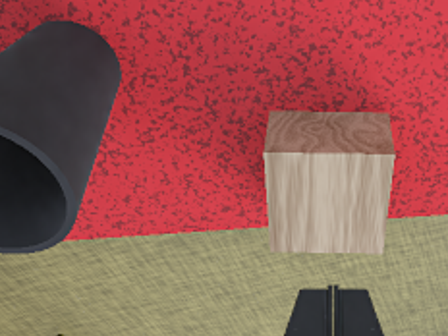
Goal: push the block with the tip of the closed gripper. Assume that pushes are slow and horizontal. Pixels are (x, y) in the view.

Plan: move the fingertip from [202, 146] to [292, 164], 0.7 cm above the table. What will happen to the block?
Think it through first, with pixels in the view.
In the view, it goes mostly right.
The center of mass is at [327, 184]. Projected to the push's height, it's at [327, 171].
The push's line passes through the center of mass.
Pushing right, through the center of mass, slides it with almost no turn.
Answer: It slides along with almost no turn.
